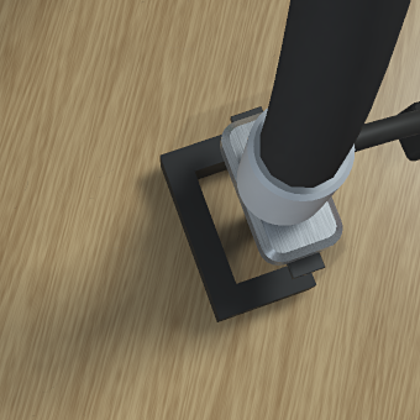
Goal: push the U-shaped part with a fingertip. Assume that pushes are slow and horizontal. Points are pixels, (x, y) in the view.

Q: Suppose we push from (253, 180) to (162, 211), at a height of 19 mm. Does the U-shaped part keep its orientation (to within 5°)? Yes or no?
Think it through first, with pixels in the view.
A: In the view, it goes mostly left.
The center of mass is at (222, 227).
The push's line passes above the center of mass.
Pushing left, above the center of mass, turns it counterclockwise.
Answer: No
